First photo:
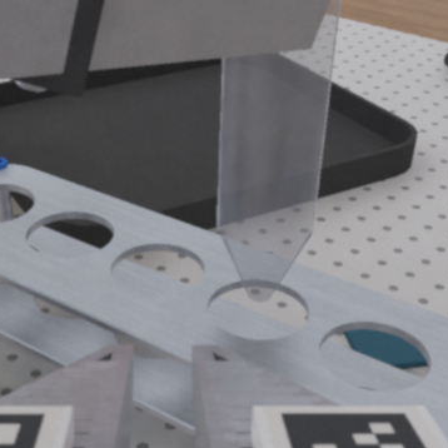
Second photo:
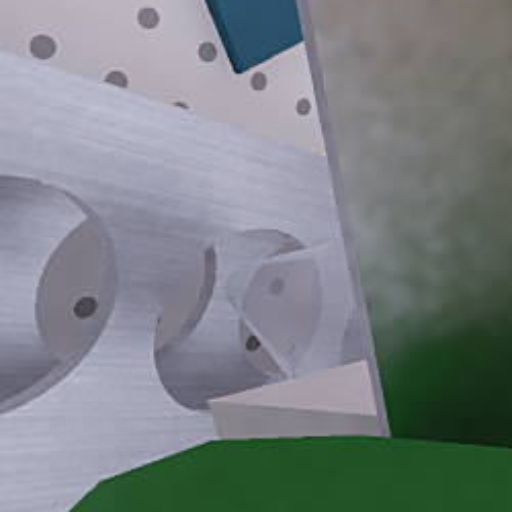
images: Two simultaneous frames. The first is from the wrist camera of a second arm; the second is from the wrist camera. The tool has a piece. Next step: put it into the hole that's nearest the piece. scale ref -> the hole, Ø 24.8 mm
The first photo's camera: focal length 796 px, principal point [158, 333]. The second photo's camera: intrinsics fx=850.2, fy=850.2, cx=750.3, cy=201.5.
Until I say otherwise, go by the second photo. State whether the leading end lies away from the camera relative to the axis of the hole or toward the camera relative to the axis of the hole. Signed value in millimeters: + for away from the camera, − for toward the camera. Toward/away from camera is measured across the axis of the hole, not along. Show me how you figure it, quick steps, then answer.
The second photo: leading end at [243, 284], hole at [246, 320]
The first photo: leading end at [259, 295], hole at [258, 308]
Let g be the gap along the axis, d the offset away from the second photo's camera, and s the offset downward in the second photo
s ≈ -4.3 mm
In the second photo it looks -2.1 mm out along the axis: 0.7 g + 0.71 d + 0.02 s = -2.1
In the first photo it looks 3.2 mm out along the axis: 0.81 g - 0.35 d - 0.48 s = 3.2
Solving: g = 0.1 mm, d = -3.0 mm
=> -3.0
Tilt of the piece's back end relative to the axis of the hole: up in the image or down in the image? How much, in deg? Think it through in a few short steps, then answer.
Leading end at [243, 284]
10 mm back along its center line: [303, 302]
If it were straight, that would be at [303, 301]
The difference has a component of 1.0 px down in the image
At about 8.28 px/mm, that's 1.0 / 8.28 = 0.1 mm
Its back end leans asin(0.1 / 10) = 1° that way, so its leading end points up in the image
=> Down, 1 deg
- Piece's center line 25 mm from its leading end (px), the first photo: [266, 207]
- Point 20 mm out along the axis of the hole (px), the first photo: [263, 237]
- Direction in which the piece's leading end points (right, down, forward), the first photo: [0.02, 0.78, 0.62]
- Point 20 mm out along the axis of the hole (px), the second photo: [368, 357]
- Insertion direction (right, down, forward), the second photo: [-0.93, -0.18, 0.31]
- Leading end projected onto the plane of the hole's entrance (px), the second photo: [242, 284]
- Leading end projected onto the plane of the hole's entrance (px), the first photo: [259, 296]
